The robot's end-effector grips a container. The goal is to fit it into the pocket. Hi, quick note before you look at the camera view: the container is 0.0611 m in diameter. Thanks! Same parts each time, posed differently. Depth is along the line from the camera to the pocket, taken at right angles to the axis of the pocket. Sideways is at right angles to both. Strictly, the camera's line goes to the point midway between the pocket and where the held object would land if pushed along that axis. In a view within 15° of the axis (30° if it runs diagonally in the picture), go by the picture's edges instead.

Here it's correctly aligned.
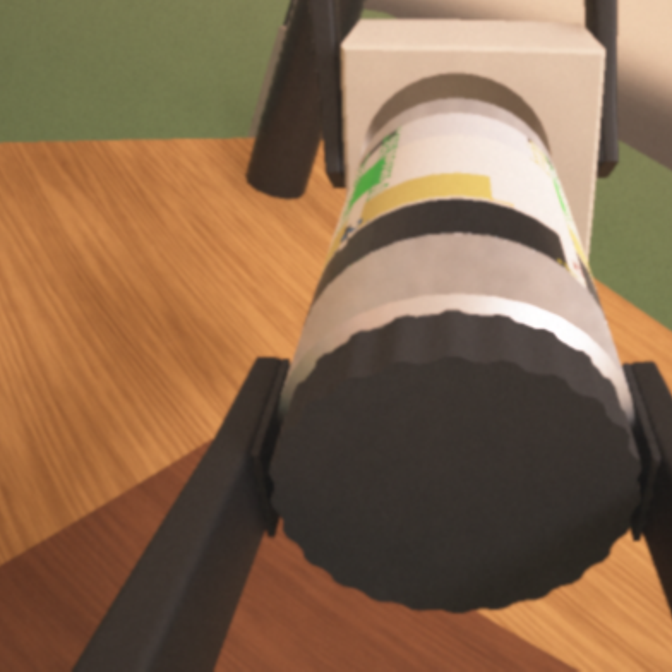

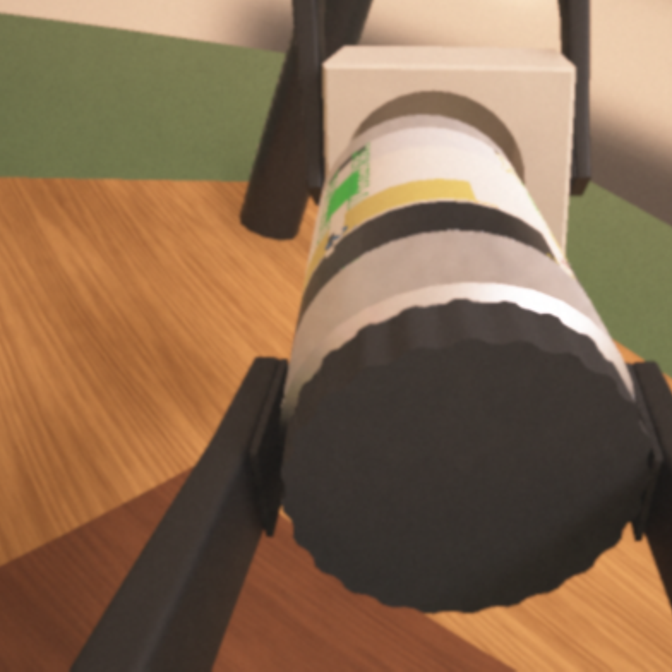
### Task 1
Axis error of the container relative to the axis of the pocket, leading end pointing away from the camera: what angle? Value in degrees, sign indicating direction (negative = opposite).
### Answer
-1
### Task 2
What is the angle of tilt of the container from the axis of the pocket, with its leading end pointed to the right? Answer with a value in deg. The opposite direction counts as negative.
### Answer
-6
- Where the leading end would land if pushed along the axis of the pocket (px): (425, 181)
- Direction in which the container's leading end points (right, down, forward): [-0.09, -0.31, 0.95]

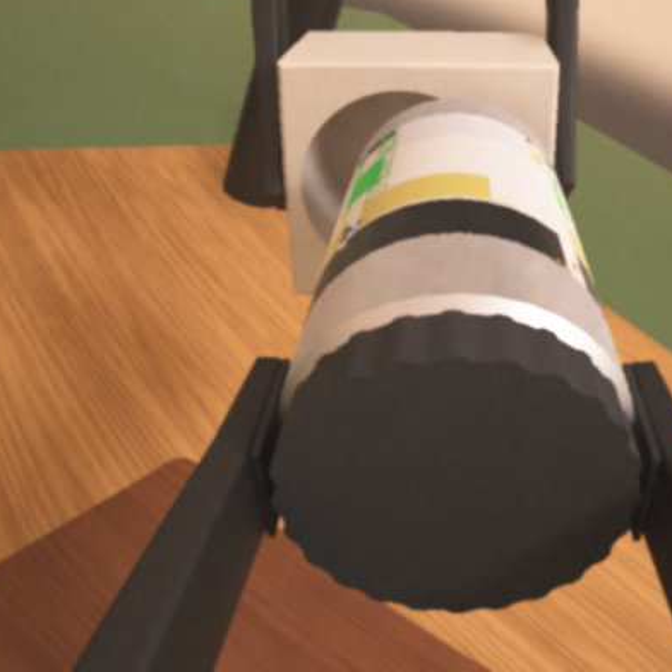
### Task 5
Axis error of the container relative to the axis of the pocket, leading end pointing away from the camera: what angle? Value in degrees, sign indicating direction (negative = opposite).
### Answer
0
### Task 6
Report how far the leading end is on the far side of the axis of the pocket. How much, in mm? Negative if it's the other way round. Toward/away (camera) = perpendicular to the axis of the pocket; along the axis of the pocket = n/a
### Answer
-3.2
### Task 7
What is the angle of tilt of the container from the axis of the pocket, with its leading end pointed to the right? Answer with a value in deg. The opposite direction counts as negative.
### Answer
0
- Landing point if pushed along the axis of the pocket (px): (454, 184)
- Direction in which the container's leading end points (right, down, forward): [0.00, -0.36, 0.93]

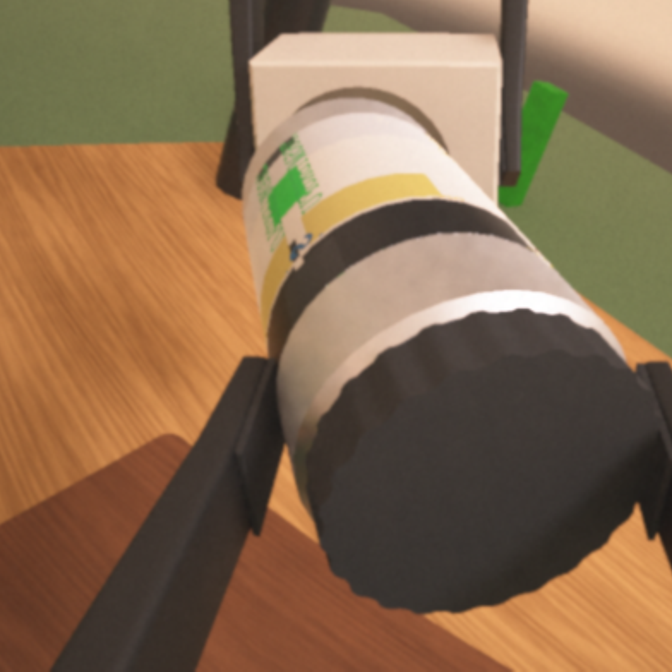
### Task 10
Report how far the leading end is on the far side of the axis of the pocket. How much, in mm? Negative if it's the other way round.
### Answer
-7.4
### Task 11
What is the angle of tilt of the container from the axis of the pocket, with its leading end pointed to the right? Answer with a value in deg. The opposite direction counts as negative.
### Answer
-18
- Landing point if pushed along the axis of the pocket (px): (359, 154)
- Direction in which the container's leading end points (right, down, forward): [-0.31, -0.36, 0.88]

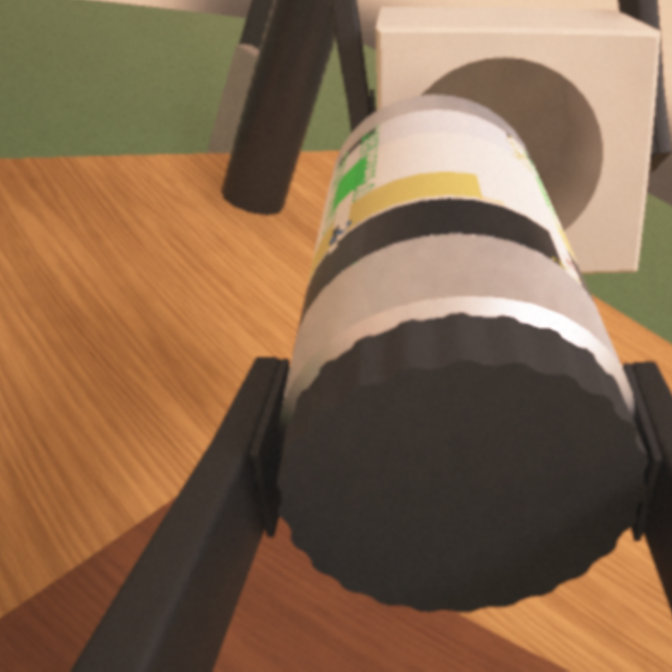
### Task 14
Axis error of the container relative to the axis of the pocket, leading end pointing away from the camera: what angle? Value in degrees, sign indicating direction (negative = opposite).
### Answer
-2
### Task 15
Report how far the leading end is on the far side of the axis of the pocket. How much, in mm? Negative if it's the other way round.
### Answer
3.1
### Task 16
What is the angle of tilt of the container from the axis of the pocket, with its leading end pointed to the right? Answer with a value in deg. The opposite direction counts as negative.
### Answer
1
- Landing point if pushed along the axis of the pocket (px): (432, 187)
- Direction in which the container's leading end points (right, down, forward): [-0.06, -0.37, 0.93]

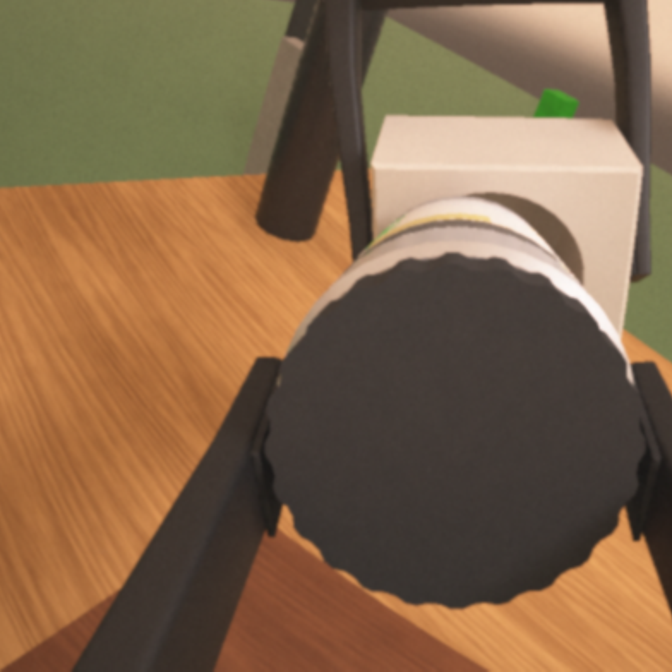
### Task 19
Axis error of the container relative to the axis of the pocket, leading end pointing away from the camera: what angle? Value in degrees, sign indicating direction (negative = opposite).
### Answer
19
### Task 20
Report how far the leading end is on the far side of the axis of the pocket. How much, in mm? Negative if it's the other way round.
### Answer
-2.5
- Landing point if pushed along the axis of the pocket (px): (459, 276)
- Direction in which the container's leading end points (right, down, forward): [0.02, -0.04, 1.00]

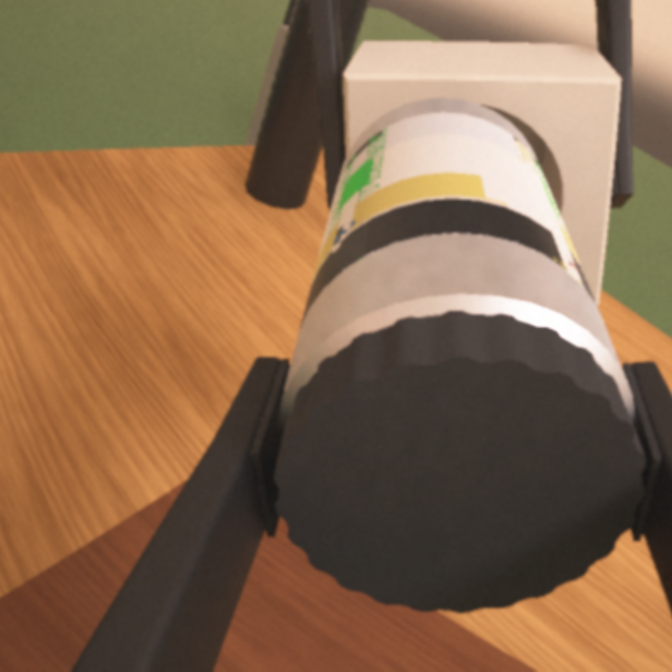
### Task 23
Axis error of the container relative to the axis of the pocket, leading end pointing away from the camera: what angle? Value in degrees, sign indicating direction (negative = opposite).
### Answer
0
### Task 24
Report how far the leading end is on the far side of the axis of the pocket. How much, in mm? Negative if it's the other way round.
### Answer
-6.4
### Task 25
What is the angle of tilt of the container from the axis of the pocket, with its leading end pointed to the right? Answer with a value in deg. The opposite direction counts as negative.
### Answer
-3
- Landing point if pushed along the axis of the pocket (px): (441, 180)
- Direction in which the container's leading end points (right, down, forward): [-0.04, -0.36, 0.93]

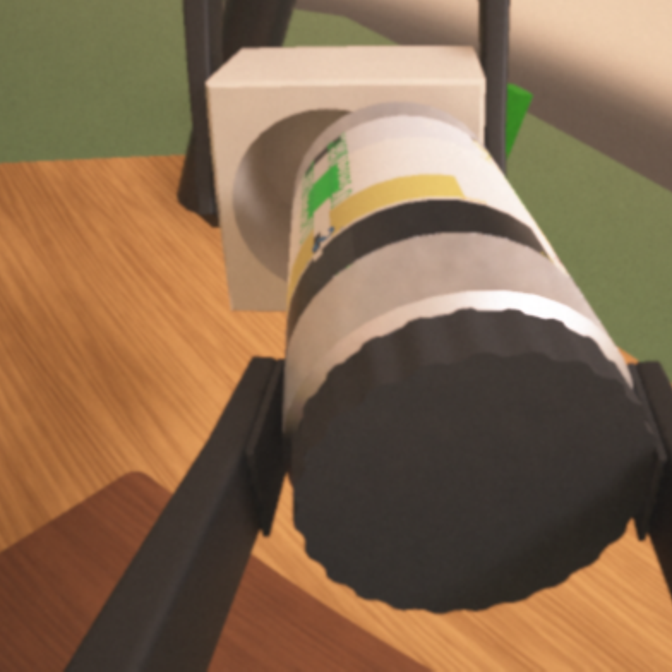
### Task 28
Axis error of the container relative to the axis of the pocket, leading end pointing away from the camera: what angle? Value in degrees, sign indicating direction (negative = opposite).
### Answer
2
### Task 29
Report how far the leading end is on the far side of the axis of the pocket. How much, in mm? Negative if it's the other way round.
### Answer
-9.5
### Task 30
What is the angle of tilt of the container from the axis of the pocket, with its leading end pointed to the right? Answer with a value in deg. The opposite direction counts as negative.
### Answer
-7
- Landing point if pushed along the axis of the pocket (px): (396, 188)
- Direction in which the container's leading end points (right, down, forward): [-0.17, -0.35, 0.92]
